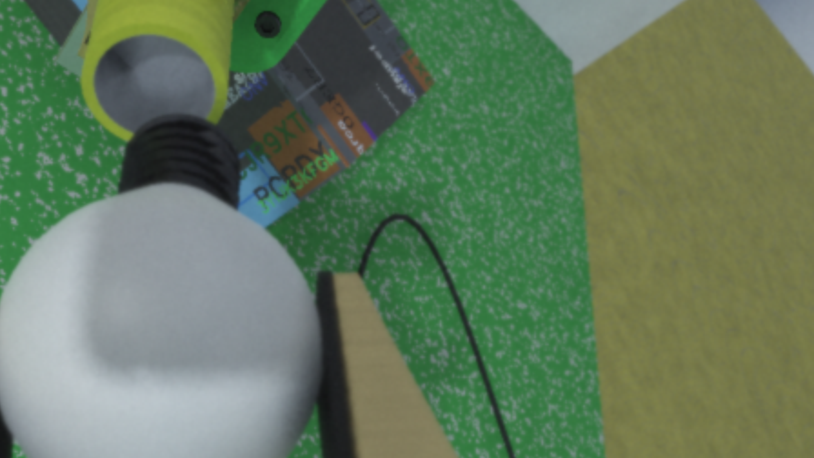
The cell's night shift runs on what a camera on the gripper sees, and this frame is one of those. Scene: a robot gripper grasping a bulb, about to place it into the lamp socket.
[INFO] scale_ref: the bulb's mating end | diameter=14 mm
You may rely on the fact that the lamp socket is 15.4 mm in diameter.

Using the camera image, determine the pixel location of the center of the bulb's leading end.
(183, 160)
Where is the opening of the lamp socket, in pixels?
(154, 88)
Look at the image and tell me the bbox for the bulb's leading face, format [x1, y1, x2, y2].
[126, 112, 239, 206]
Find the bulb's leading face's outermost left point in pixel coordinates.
(126, 151)
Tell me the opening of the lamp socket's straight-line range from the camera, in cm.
14.3 cm
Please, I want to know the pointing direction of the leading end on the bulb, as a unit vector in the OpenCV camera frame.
[-0.01, -0.72, 0.69]
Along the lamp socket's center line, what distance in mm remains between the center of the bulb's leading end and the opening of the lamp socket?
15 mm
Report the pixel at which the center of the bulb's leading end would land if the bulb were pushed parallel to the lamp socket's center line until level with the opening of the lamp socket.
(191, 89)
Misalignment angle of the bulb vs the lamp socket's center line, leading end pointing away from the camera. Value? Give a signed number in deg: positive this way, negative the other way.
2
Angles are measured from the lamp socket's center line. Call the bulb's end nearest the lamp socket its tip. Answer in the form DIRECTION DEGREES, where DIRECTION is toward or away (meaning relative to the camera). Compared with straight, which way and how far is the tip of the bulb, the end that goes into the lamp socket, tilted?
away 2
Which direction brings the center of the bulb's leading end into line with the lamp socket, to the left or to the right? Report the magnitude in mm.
5 mm left
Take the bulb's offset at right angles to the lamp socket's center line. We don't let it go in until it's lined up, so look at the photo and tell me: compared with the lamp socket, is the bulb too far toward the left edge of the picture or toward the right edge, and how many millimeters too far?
Toward the right edge, 5 mm
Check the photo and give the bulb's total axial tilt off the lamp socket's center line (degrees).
2
